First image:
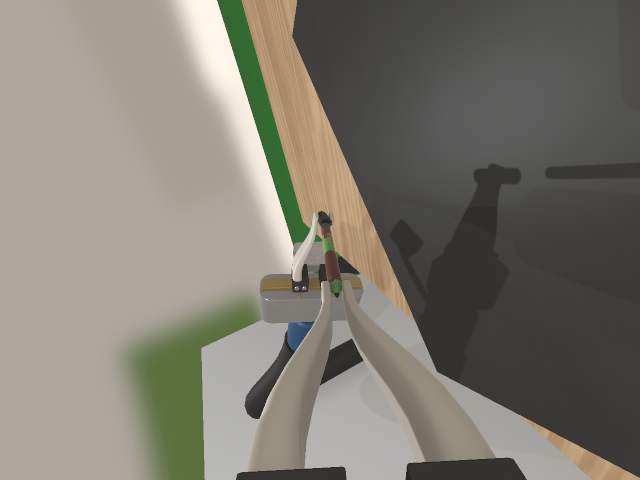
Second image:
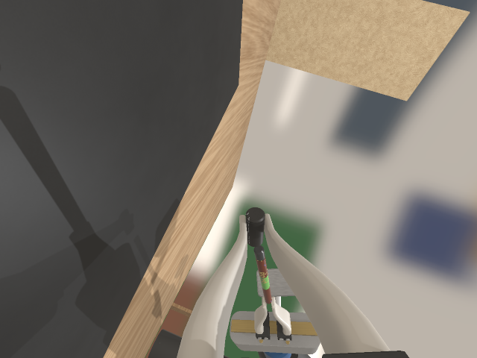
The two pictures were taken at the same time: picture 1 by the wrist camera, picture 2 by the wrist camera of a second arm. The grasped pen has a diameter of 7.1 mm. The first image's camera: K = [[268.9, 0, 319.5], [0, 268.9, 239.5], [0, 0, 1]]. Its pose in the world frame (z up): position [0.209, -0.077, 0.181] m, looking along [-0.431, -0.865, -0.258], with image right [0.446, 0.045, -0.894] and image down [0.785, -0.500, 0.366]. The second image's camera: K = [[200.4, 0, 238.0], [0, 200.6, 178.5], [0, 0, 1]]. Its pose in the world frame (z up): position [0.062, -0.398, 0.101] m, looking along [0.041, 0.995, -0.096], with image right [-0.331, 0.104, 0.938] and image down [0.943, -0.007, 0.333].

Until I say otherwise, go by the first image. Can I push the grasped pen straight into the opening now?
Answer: No. Swing the grasped pen's tail end 7° to the right, pivoting on its leading end. Shift the grasped pen 3 mm to the right and 1 mm toward the bottom of the picture. Then slide it straight in.
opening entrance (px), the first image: (326, 223)
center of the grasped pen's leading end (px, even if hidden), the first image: (325, 226)
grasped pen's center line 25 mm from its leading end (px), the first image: (327, 235)
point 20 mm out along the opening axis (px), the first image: (330, 229)
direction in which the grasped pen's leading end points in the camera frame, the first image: [-0.03, -0.32, 0.95]
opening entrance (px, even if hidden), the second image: (254, 239)
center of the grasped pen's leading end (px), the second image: (258, 249)
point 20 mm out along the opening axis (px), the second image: (254, 255)
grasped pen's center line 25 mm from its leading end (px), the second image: (261, 265)
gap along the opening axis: 14 mm
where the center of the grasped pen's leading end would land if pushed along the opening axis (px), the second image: (259, 238)
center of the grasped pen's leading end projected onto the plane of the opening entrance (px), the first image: (322, 222)

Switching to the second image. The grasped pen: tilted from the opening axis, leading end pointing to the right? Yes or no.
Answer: no
